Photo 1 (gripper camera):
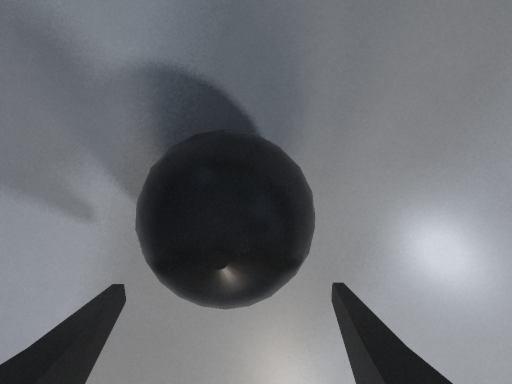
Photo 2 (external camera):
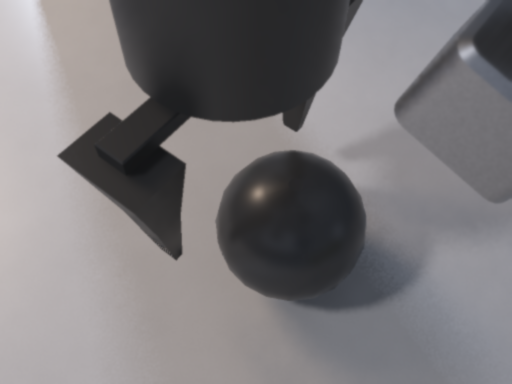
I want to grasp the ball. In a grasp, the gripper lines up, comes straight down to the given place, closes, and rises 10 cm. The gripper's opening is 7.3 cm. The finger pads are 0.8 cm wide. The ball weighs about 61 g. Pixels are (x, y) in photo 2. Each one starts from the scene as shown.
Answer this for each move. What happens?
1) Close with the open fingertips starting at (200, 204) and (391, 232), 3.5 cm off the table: It's held firmly, and lifts cleanly.
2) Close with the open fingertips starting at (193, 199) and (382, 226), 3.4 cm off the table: It's held firmly, and lifts cleanly.
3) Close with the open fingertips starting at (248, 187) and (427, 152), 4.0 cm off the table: A finger hits the ball on the way in.
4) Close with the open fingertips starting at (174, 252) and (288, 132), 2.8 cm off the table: It slips out as the fingers close.
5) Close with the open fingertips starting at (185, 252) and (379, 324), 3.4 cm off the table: A finger catches its edge, and pushes it aside.
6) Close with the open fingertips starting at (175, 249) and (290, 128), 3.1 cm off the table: It slips out as the fingers close.
